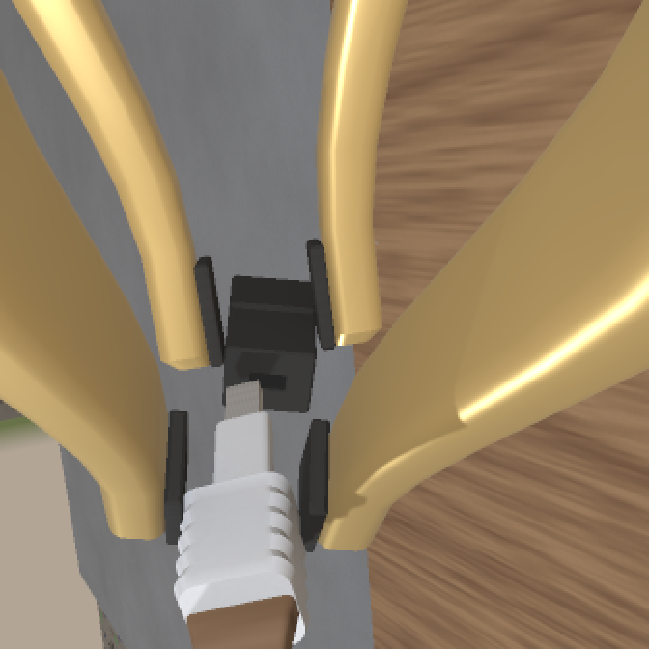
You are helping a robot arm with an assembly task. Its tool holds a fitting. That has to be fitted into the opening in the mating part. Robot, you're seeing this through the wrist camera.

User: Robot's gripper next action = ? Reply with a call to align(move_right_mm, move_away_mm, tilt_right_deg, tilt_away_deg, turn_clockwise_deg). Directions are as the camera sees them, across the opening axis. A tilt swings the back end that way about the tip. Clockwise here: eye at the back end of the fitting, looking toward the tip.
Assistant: align(3.7, -0.7, -2, 5, 19)

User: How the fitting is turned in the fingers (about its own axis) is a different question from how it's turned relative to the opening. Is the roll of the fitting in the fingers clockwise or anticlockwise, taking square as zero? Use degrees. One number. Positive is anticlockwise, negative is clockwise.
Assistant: +19

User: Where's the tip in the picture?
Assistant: (244, 389)

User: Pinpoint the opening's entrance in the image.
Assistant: (268, 382)

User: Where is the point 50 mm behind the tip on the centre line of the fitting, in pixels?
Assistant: (242, 600)

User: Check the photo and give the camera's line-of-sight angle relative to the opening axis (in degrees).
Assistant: 34°

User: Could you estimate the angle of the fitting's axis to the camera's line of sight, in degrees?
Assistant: 30°

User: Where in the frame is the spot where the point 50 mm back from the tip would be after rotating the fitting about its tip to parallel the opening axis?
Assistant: (228, 622)

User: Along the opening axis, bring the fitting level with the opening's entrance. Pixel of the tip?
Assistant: (244, 384)

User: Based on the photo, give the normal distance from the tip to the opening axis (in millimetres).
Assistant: 3.7 mm
